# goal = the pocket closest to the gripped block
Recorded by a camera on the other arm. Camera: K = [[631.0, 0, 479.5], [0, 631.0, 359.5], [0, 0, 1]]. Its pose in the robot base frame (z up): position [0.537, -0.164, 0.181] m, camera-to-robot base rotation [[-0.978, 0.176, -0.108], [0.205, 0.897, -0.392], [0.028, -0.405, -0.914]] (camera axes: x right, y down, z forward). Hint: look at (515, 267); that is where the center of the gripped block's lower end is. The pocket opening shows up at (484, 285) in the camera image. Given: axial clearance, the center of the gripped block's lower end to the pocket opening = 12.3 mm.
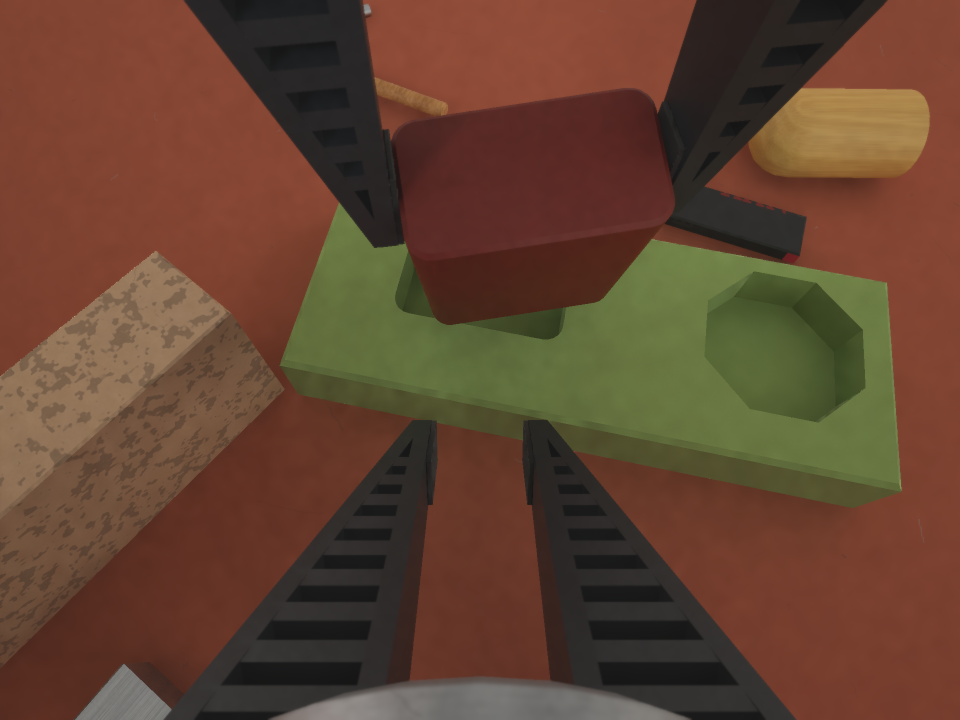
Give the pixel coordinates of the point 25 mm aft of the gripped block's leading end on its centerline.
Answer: (520, 237)
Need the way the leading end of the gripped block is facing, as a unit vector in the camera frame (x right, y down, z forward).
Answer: [0.01, 0.13, 0.99]
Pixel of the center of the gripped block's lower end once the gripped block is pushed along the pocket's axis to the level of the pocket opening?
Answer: (511, 290)
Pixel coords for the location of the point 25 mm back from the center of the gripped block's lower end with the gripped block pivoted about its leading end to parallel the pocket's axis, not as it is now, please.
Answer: (523, 209)
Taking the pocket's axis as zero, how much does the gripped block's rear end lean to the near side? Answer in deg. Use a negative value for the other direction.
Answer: 16
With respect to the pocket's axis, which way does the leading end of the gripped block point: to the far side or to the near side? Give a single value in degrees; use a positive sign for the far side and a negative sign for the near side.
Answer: 16
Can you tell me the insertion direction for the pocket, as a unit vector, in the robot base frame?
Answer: [0.00, 0.00, -1.00]
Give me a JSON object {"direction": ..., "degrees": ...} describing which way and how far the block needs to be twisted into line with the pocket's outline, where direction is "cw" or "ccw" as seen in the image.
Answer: {"direction": "cw", "degrees": 21}
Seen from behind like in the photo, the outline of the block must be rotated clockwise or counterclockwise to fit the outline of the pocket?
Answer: clockwise
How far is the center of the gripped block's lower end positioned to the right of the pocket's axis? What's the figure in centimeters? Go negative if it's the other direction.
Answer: 0.80
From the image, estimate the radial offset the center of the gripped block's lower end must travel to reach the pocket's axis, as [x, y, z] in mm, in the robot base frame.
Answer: [7.3, -3.3, 0.0]
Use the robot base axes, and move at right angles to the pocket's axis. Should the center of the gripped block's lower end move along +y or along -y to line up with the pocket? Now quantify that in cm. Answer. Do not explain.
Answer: 0.33 cm -y
